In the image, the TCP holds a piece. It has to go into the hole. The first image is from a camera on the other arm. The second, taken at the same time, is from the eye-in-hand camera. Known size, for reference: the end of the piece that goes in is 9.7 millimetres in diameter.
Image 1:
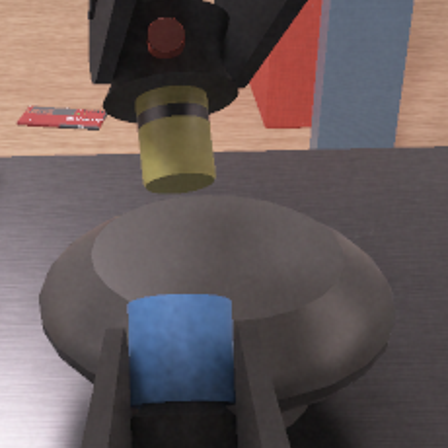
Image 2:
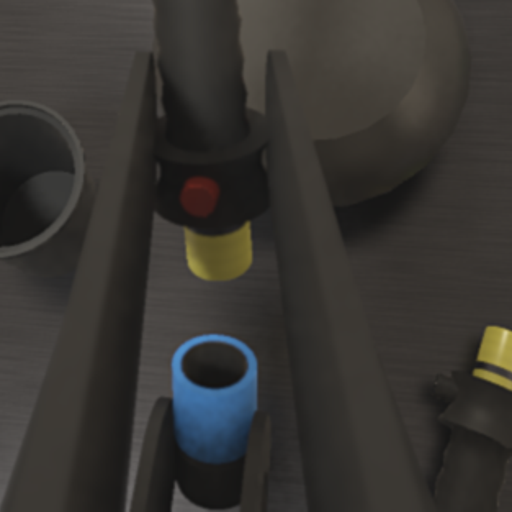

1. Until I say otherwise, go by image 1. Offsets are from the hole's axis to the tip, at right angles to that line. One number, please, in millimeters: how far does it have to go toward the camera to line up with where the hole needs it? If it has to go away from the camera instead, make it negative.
+2.8 mm
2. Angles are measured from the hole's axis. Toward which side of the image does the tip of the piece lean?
Right
